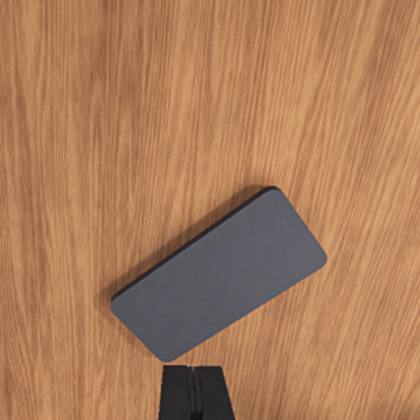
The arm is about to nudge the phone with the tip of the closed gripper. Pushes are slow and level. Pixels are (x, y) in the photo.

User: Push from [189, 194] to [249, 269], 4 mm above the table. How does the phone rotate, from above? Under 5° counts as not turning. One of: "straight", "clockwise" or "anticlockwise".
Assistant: clockwise
